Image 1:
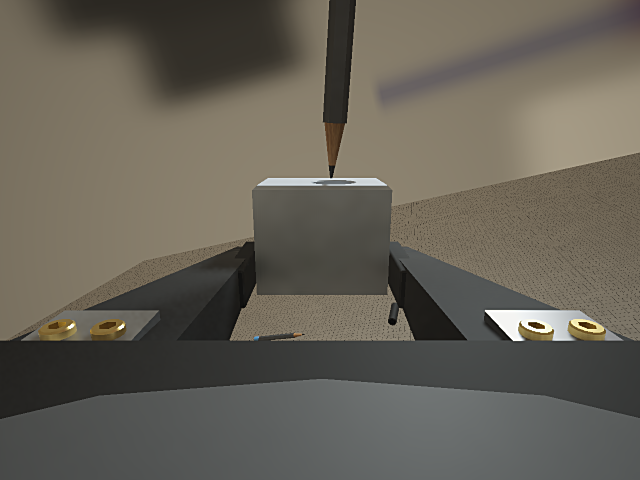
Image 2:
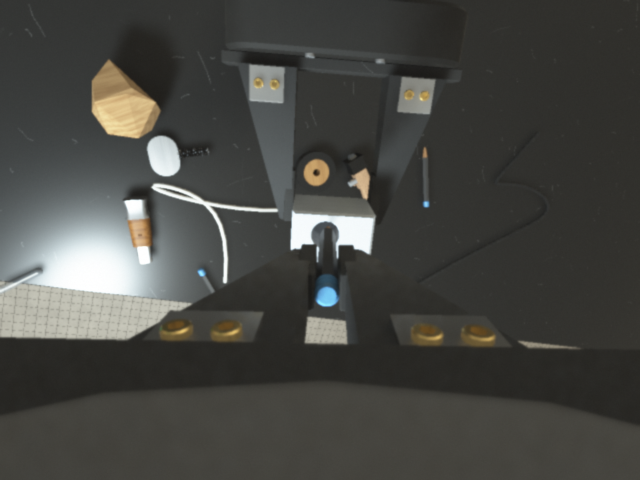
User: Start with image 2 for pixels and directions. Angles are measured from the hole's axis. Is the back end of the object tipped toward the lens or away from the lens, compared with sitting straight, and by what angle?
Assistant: Toward the lens, 6°
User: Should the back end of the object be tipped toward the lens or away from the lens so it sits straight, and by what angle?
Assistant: Away from the lens, 6°
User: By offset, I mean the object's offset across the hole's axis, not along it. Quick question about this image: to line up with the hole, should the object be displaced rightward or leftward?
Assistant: It should be displaced leftward.
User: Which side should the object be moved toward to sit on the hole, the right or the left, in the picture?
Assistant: left
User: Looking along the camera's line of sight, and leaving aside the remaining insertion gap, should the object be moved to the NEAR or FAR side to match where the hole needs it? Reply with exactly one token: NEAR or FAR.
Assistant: FAR
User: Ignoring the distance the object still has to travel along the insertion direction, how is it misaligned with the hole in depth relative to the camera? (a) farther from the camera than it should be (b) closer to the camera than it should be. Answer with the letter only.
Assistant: b
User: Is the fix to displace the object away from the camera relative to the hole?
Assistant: Yes
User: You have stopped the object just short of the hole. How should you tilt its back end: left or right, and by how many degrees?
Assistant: Right, 2°
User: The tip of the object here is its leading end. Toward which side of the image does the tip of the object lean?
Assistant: Right
